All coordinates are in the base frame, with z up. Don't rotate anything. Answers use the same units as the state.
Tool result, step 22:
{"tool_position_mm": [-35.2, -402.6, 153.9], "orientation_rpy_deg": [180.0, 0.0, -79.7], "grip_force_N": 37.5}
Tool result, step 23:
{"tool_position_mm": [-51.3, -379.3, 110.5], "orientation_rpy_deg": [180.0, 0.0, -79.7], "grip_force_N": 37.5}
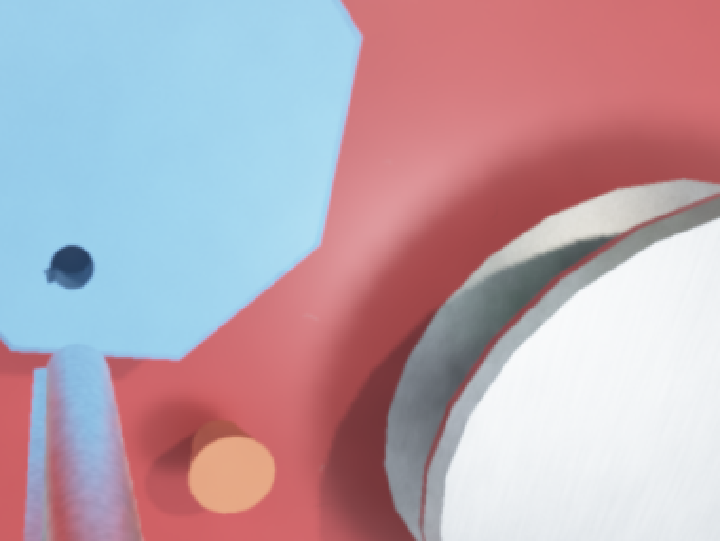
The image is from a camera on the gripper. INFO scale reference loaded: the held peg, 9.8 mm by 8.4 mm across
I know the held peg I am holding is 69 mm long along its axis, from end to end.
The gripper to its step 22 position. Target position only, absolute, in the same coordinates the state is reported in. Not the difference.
[-35.2, -402.6, 153.9]
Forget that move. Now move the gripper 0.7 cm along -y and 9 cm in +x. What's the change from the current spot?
[90.0, -7.0, 0.0]
